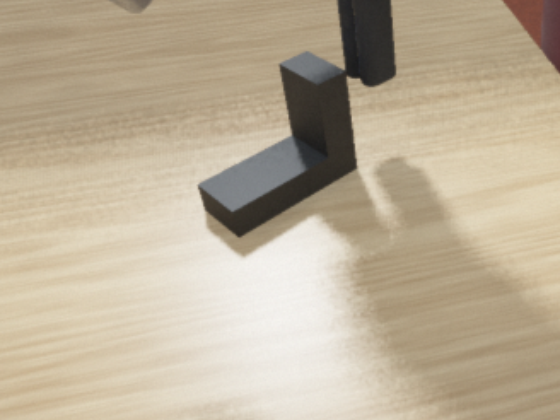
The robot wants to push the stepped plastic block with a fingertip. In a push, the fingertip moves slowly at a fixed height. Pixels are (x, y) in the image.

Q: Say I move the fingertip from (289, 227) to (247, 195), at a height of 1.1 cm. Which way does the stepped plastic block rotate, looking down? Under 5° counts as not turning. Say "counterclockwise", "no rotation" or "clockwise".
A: clockwise
